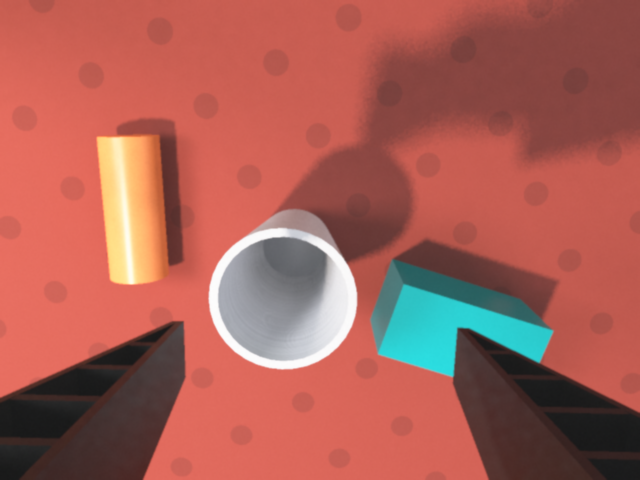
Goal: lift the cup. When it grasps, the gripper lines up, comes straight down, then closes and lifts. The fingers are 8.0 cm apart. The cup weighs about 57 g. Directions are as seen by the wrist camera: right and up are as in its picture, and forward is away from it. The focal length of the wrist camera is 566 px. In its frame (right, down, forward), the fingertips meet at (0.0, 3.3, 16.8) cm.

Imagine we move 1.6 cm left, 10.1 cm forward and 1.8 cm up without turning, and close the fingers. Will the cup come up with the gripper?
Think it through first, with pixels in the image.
Open fingertips: (201, 271) and (370, 275)
Their height above the table: 7.8 cm
Way in: clear.
The fingers overlap it by 2.6 cm from their tips.
Width at the pads: 6.3 cm
Once gripped, the pads press on it head-on.
Weight: about 57 g
Center of mass: (289, 267), 0.5 cm horizontally from the middle of where it's gripped
The pads can hold that.
Answer: Yes.
